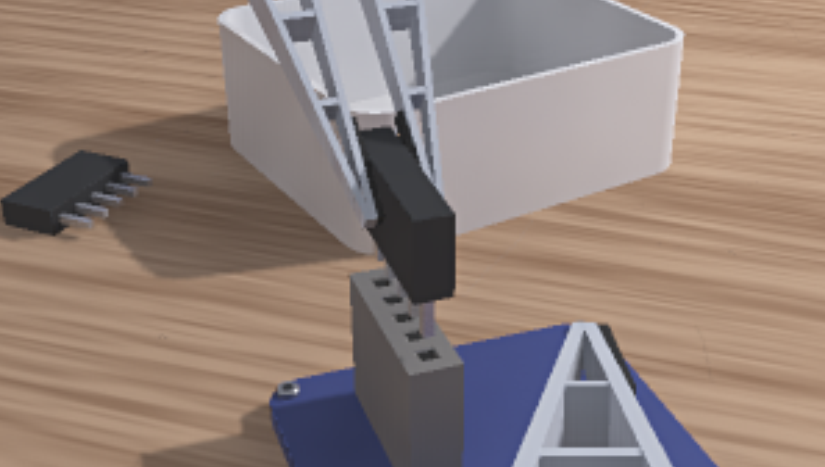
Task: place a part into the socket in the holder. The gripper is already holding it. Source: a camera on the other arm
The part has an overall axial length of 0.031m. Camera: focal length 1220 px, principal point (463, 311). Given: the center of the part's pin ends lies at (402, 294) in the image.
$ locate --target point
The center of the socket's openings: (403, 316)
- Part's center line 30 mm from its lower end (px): (400, 174)
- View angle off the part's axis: 56 degrees
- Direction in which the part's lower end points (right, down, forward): [-0.01, 0.82, 0.57]
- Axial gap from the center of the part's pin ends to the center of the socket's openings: 6 mm
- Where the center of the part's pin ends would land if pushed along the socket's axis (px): (403, 316)
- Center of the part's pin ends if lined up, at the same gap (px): (402, 294)
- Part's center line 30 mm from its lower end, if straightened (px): (400, 171)

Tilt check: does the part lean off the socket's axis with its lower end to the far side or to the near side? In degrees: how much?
Far side, 2 degrees

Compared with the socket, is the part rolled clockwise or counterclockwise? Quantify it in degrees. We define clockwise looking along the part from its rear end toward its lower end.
0 degrees
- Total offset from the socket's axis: 0 mm
